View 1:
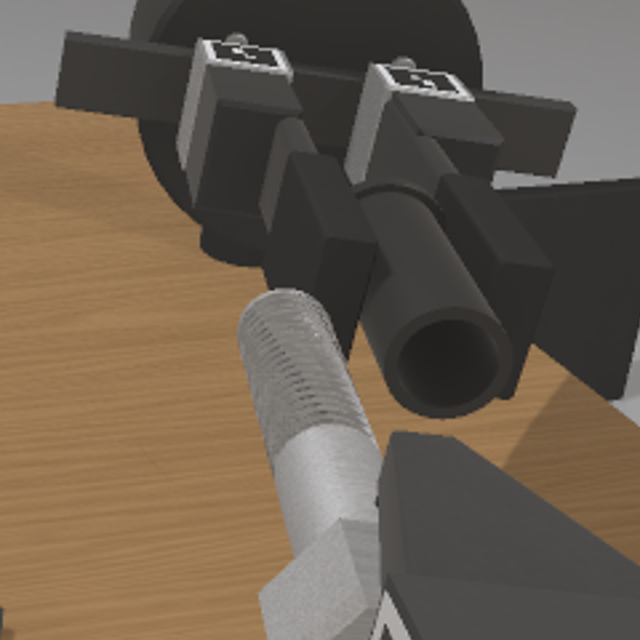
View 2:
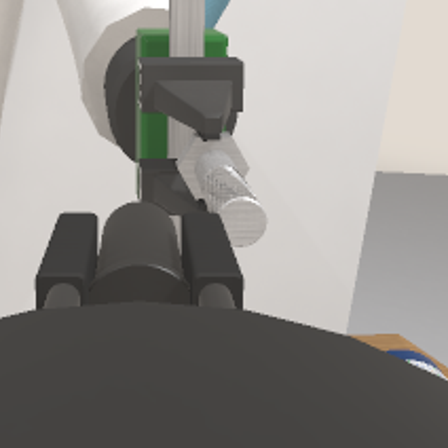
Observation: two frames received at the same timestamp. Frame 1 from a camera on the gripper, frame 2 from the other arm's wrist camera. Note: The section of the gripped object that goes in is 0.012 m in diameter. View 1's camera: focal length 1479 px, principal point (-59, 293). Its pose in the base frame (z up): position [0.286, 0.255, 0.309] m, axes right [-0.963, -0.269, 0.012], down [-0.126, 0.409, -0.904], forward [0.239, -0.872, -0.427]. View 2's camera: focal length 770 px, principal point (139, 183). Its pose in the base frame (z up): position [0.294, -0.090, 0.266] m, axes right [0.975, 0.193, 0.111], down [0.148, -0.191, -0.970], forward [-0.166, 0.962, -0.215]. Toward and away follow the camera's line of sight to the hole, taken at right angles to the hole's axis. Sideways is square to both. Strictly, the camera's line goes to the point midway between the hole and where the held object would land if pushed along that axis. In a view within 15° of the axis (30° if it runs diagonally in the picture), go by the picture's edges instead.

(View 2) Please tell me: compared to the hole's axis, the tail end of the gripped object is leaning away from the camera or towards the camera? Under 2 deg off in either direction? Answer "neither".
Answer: neither
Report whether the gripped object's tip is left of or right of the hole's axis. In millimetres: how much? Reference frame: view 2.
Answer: Right, 22.9 mm
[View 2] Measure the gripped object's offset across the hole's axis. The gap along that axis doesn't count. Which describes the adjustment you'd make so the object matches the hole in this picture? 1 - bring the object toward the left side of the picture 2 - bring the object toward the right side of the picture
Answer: 1
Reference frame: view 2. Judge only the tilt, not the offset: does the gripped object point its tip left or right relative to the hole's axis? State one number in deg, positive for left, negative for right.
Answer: -1
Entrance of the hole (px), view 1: (448, 364)
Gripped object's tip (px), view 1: (282, 328)
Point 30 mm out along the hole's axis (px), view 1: (510, 485)
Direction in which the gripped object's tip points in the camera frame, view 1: [0.07, -0.42, 0.90]
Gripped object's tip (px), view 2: (241, 222)
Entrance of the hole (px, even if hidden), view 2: (139, 237)
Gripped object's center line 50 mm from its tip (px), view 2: (217, 175)
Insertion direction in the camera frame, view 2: [0.00, 0.23, -0.97]
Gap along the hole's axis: 2.3 mm
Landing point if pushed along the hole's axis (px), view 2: (242, 225)
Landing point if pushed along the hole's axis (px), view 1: (279, 320)
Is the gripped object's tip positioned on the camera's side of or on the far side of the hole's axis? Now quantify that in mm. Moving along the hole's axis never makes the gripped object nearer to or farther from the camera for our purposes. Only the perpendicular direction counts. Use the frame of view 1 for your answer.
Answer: Camera's side, 14.8 mm
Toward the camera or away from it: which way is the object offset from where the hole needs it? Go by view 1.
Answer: Toward
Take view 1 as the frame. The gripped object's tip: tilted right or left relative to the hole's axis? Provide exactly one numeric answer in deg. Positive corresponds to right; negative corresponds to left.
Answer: 0
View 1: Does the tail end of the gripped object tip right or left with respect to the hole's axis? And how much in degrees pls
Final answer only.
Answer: 0 deg
